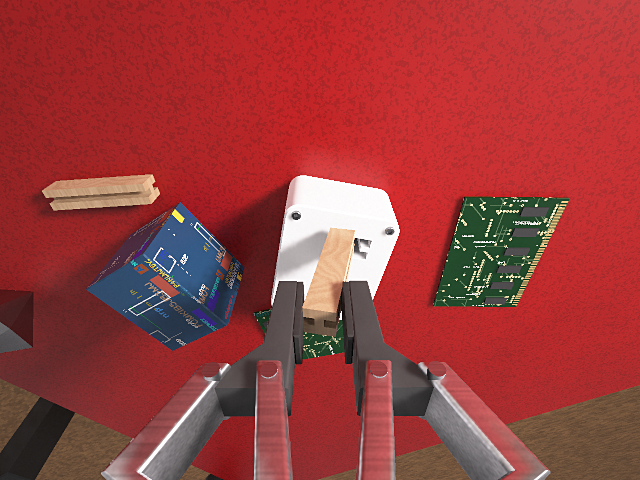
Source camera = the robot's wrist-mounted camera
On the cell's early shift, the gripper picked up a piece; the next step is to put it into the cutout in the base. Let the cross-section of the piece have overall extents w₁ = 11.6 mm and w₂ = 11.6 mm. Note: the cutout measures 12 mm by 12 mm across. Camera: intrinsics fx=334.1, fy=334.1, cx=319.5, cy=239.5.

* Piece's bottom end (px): (342, 239)
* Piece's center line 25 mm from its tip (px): (333, 271)
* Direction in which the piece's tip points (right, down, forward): [0.20, -0.54, 0.82]
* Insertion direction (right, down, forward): [0.00, -0.58, 0.82]
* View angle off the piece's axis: 34 degrees
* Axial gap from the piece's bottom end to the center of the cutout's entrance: 4 mm
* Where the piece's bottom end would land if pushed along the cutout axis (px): (341, 234)
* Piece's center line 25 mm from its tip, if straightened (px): (345, 274)

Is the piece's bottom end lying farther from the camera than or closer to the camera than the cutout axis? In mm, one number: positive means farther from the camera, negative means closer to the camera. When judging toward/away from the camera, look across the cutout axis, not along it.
-10

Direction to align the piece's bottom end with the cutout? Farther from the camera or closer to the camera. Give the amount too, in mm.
10 mm farther

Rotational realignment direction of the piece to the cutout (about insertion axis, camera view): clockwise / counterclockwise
clockwise

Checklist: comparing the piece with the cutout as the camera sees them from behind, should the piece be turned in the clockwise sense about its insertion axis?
Yes

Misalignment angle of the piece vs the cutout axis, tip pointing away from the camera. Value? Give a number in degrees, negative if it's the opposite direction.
4

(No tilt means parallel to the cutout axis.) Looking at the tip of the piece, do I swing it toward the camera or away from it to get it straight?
Toward

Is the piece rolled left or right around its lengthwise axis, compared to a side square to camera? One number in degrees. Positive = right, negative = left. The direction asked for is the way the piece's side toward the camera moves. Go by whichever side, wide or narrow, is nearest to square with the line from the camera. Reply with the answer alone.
-11
